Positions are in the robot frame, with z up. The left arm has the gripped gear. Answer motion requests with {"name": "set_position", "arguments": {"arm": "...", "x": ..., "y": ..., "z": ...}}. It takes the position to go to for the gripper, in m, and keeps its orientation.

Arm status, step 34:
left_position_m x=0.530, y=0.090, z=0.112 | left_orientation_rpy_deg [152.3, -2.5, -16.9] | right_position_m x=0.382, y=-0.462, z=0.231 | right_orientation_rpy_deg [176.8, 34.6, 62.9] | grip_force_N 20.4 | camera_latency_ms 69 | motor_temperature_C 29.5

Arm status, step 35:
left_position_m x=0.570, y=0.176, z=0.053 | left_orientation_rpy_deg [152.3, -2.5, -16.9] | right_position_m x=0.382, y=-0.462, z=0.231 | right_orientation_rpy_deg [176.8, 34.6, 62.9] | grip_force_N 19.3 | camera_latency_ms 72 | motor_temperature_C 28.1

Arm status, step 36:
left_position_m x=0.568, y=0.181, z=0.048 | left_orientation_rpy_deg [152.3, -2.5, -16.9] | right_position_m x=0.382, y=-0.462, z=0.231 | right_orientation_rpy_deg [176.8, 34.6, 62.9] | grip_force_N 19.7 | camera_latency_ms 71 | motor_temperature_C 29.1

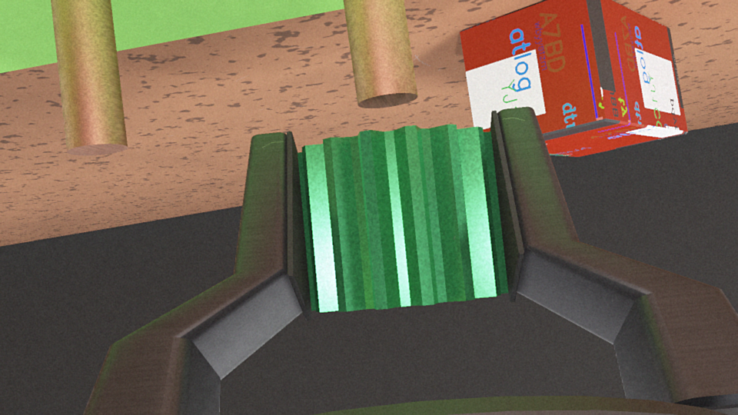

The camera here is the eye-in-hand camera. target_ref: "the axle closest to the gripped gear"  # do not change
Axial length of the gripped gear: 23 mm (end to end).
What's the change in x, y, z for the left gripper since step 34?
x=0.038, y=0.091, z=-0.064
